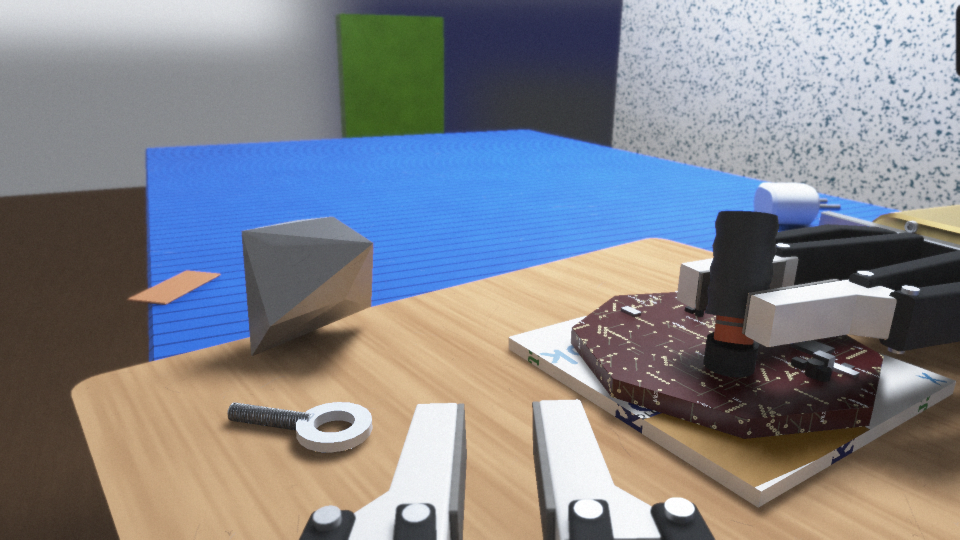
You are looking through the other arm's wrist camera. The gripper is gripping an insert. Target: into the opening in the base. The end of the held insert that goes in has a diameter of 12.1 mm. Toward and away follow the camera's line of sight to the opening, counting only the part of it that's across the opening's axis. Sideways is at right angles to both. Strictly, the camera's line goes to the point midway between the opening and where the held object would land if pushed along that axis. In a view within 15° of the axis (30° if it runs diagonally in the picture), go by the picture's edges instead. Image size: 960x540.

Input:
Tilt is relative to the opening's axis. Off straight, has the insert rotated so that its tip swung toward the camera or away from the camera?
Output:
Toward the camera

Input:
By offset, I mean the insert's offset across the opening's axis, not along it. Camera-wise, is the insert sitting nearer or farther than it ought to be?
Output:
nearer

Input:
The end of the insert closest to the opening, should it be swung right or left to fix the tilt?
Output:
It should be swung left.
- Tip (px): x=733, y=341
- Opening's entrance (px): x=732, y=341
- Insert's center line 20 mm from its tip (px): x=739, y=281
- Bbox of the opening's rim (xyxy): [711, 332, 753, 349]
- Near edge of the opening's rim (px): x=731, y=348
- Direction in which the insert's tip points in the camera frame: [-0.11, 0.99, 0.01]
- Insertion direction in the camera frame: [-0.01, 0.95, 0.32]
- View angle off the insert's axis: 86°
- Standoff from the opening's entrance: 2.1 mm
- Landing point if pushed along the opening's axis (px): x=732, y=347
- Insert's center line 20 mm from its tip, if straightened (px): x=741, y=284
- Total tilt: 19°
